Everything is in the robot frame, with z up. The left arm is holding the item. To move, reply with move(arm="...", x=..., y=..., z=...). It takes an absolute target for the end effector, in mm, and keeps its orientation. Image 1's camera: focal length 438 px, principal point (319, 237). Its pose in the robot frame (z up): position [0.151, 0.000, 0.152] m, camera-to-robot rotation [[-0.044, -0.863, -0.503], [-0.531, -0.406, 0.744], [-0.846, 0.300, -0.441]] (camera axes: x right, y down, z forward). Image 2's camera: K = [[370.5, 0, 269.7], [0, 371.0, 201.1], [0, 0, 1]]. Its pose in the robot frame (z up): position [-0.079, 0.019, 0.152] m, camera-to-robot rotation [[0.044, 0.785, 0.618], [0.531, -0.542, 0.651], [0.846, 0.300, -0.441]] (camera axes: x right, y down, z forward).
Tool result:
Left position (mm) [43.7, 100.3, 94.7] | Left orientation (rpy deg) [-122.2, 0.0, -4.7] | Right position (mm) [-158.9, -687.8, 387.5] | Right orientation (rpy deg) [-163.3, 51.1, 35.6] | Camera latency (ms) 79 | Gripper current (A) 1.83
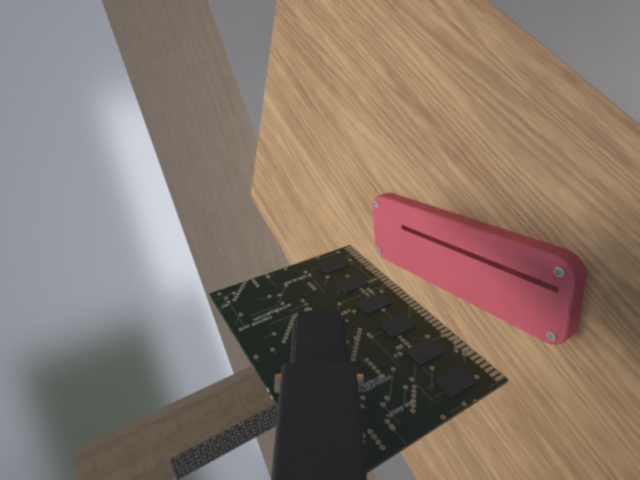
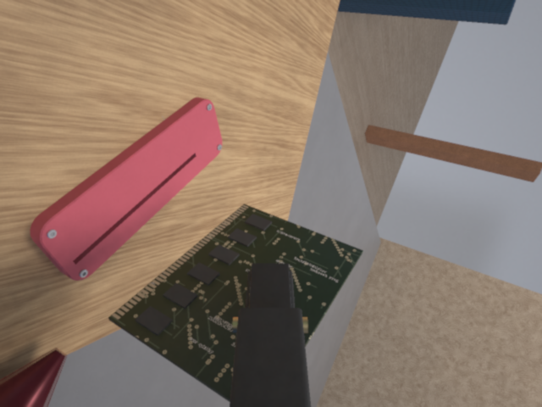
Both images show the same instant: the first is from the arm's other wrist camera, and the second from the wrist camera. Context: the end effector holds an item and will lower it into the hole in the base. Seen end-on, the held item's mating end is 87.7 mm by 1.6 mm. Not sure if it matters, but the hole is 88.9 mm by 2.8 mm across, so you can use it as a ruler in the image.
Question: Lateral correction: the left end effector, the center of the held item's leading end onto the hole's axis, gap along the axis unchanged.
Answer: move(arm="left", x=41.9, y=114.6, z=94.7)

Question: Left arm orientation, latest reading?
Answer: [-122.2, 0.0, -4.7]
